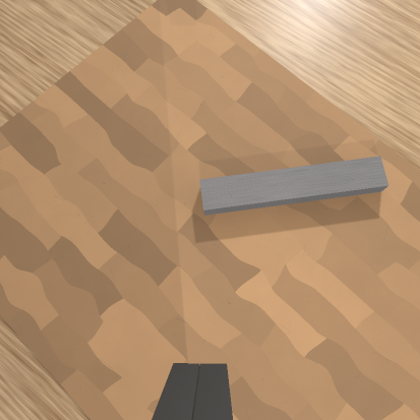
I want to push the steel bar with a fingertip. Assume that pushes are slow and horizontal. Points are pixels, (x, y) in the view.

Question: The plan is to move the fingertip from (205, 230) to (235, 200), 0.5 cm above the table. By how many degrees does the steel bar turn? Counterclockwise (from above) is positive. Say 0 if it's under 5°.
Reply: -9
